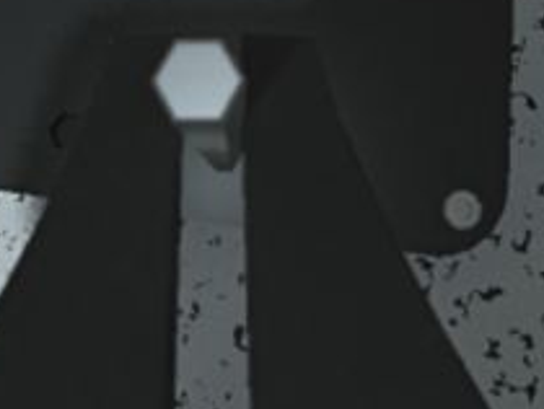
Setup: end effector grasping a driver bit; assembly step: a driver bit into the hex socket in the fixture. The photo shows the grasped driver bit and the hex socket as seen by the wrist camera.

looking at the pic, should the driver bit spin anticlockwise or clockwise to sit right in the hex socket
clockwise
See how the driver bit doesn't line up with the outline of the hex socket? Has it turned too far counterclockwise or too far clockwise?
counterclockwise
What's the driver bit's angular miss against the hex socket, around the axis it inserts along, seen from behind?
8 degrees counterclockwise
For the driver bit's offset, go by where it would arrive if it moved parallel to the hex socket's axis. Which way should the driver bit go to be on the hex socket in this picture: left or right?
left
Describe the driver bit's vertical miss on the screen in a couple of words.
Too far down
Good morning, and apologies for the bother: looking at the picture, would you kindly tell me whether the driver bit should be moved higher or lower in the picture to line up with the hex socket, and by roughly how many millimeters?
Higher, by 2.9 mm
